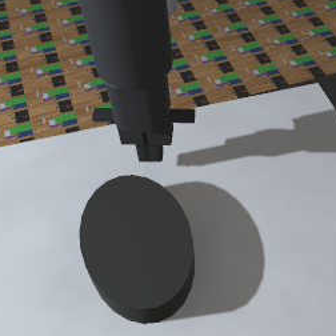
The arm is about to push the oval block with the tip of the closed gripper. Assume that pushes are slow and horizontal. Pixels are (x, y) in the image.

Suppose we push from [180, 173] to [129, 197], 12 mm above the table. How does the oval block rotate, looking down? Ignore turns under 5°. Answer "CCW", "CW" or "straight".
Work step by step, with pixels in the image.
In the image, it goes mostly left.
The center of mass is at [137, 244].
The push's line passes above the center of mass.
Pushing left, above the center of mass, turns it counterclockwise.
Answer: CCW
